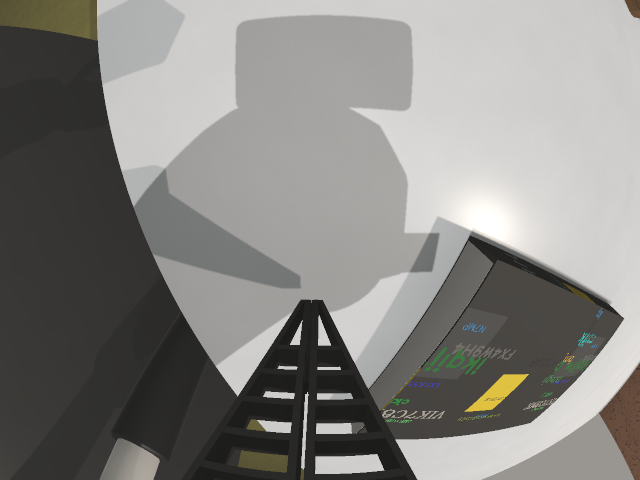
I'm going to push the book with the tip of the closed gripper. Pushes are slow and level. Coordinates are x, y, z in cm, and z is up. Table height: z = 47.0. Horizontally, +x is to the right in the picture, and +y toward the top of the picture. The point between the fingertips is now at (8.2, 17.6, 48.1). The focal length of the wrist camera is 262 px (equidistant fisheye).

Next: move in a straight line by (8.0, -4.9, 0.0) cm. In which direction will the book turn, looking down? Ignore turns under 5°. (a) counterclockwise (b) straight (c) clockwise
b

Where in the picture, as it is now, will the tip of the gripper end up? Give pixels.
(459, 368)
